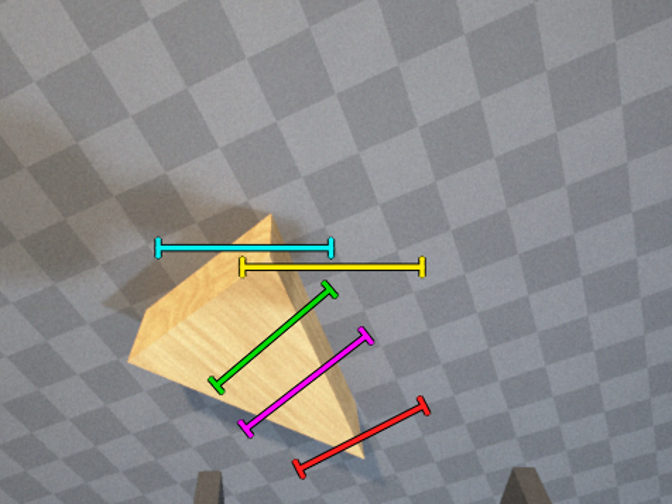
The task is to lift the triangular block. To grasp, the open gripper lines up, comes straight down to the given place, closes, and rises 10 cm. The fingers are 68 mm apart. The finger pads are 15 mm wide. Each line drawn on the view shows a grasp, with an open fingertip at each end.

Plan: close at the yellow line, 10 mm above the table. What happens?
A finger hits the triangular block on the way in.
